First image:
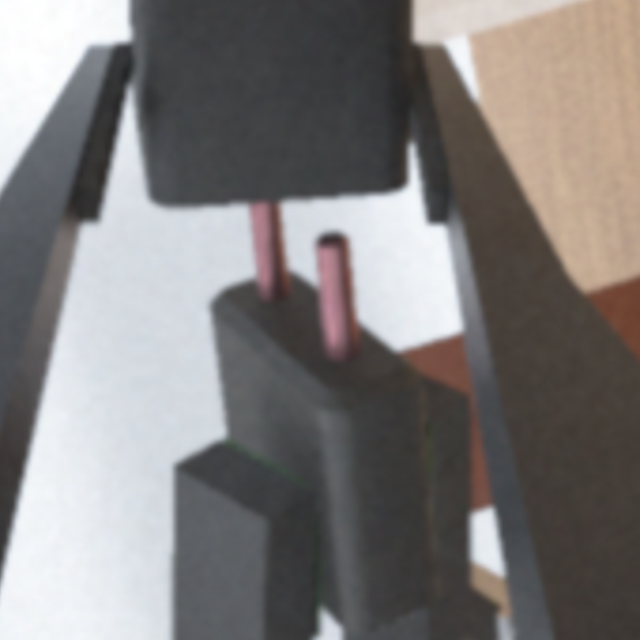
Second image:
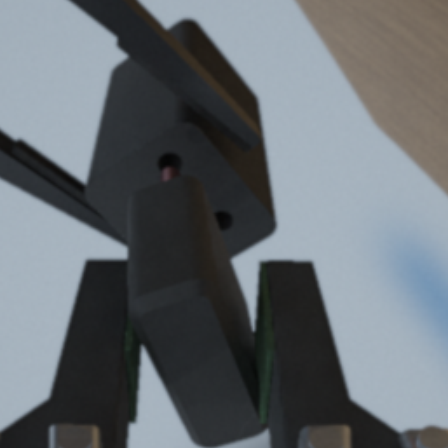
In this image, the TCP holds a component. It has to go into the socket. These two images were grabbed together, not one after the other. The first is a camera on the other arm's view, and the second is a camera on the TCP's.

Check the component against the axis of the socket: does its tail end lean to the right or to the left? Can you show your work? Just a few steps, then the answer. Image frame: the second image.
Tip at (185, 211)
50 mm back along its center line: (204, 368)
If it were straight, that would be at (182, 381)
The difference has a component of 22.0 px to the right
At about 6.07 px/mm, that's 22.0 / 6.07 = 3.6 mm
Its tail end leans asin(3.6 / 50) = 4° that way, so its tip points to the left
=> Right
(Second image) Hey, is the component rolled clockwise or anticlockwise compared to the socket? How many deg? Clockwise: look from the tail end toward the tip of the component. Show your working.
Across its tip, its midline runs from (176, 214) to (194, 209)
Matched to the socket, that would run from (177, 217) to (193, 206)
So it's rolled about 19° clockwise
=> Clockwise, 19°
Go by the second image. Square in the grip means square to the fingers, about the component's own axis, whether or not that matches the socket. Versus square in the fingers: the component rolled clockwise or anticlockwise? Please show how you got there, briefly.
Across its tip, its midline runs from (176, 214) to (194, 209)
Square in the fingers, that would run from (175, 212) to (195, 211)
So it's rolled about 19° anticlockwise
=> Anticlockwise
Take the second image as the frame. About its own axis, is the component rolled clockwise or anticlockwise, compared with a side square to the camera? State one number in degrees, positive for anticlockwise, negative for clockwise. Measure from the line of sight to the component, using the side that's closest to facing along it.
13
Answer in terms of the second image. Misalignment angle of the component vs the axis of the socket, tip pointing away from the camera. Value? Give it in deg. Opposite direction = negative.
3
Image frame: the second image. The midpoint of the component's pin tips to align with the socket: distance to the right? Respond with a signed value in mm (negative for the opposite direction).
2.4
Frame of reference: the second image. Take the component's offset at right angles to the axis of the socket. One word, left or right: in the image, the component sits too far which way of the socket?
left
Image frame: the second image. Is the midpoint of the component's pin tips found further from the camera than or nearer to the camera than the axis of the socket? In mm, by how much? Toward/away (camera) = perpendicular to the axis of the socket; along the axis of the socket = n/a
Nearer, 0.1 mm
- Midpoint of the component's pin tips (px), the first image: (295, 210)
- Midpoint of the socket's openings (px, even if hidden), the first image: (307, 146)
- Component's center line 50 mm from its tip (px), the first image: (331, 540)
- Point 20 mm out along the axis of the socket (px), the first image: (308, 290)
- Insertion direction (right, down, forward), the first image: [-0.02, -0.94, -0.35]
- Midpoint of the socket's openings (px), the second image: (196, 192)
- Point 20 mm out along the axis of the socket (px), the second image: (196, 246)
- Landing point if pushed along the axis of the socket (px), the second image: (185, 192)
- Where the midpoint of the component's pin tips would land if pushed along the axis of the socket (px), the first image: (295, 152)
